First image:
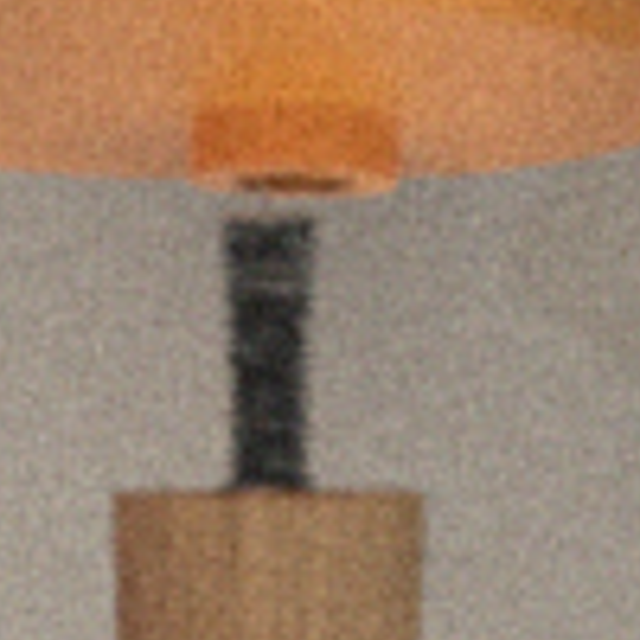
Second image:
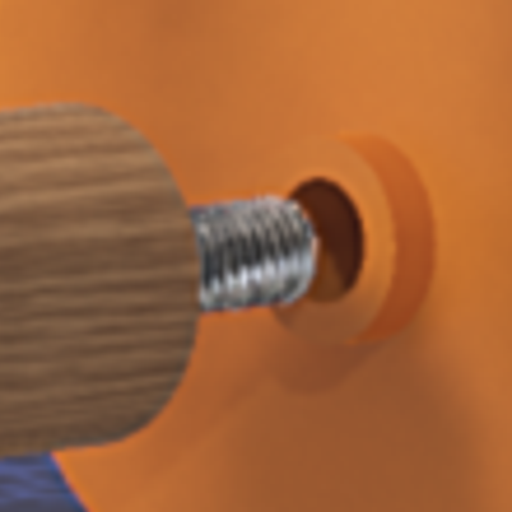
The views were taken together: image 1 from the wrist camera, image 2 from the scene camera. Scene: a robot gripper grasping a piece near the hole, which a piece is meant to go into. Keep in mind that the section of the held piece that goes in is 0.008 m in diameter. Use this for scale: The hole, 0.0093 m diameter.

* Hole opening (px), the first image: (293, 183)
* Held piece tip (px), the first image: (268, 216)
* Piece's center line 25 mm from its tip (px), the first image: (268, 561)
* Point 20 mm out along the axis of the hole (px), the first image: (286, 466)
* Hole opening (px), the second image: (321, 240)
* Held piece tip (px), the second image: (281, 249)
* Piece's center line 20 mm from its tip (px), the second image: (78, 274)
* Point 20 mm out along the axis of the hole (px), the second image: (114, 259)
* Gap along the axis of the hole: 0.22 cm
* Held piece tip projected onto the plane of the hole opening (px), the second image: (304, 247)
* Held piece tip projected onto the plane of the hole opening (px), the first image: (269, 184)

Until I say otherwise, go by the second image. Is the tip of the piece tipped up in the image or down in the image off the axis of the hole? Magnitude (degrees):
Up, 1.3°

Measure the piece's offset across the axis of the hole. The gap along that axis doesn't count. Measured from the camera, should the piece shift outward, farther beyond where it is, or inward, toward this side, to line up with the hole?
Inward

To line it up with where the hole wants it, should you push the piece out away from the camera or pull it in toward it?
Pull in

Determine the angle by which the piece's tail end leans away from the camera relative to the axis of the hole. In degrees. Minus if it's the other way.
-1.1
